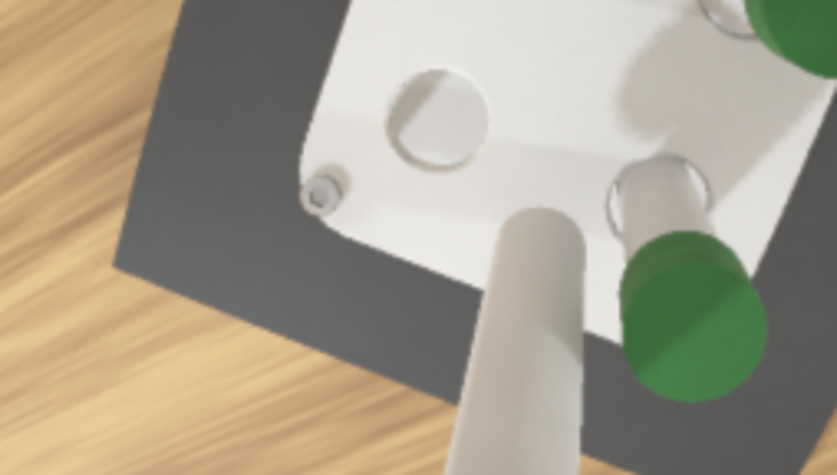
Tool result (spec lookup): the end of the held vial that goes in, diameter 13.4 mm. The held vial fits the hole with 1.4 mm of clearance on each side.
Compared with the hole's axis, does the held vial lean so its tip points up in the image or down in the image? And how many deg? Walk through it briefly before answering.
Tip at [540, 246]
50 mm back along its center line: [515, 447]
If it were straight, that would be at [518, 382]
The difference has a component of 67.9 px down in the image
At about 8.83 px/mm, that's 67.9 / 8.83 = 7.7 mm
Its rear end leans asin(7.7 / 50) = 9° that way, so its tip points up in the image
Answer: 9 degrees up
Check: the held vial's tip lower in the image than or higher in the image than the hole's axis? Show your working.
Tip at [540, 246], hole at [438, 119]
Gap along the axis ≈ 17.6 mm
Pushed straight in, it lands at [545, 216]
Its miss has a component of 92.1 px down in the image
Scale that way ≈ 6.08 px/mm
Offset = 92.1 / 6.08 = 15.1 mm
Answer: Lower
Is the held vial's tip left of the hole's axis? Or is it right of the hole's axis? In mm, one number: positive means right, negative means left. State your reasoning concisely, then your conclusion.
Tip at [540, 246], hole at [438, 119]
Gap along the axis ≈ 17.6 mm
Pushed straight in, it lands at [545, 216]
Its miss has a component of 109.8 px right
Scale that way ≈ 6.18 px/mm
Offset = 109.8 / 6.18 = 17.8 mm
Answer: 17.8
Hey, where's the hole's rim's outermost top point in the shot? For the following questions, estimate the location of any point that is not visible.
[438, 69]
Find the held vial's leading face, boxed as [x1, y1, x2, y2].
[499, 208, 581, 283]
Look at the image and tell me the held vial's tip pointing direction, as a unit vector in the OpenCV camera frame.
[0.18, -0.45, 0.87]
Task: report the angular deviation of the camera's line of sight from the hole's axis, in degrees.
12
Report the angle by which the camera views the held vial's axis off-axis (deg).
25
